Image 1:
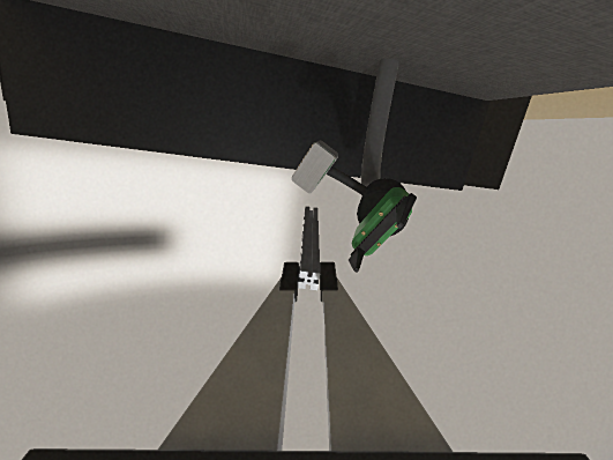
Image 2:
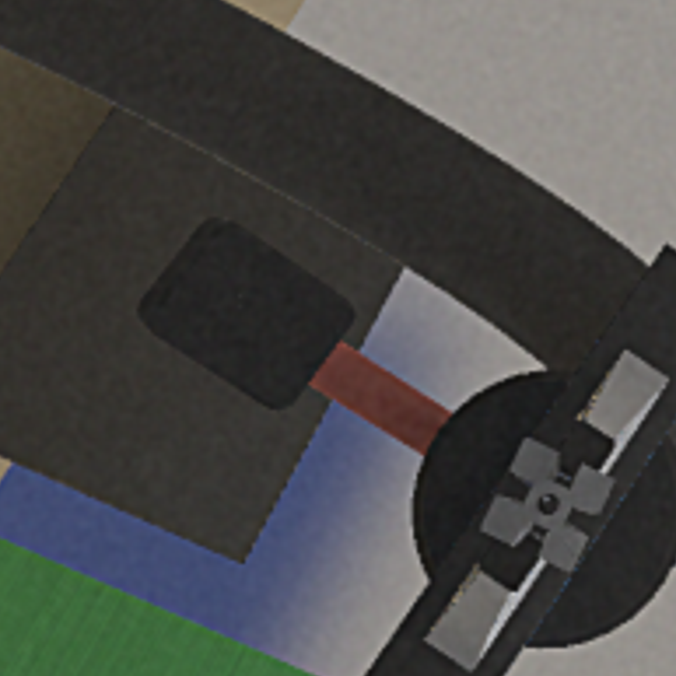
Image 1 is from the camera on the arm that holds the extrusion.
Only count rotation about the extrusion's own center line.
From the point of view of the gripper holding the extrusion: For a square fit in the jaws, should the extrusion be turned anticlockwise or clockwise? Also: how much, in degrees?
9 degrees anticlockwise
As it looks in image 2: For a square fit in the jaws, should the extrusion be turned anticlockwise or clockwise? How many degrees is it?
9 degrees clockwise
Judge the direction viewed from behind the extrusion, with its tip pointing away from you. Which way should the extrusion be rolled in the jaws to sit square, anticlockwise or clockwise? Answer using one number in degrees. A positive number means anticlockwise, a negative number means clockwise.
9
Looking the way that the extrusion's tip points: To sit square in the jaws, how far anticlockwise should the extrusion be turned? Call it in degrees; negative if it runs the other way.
9
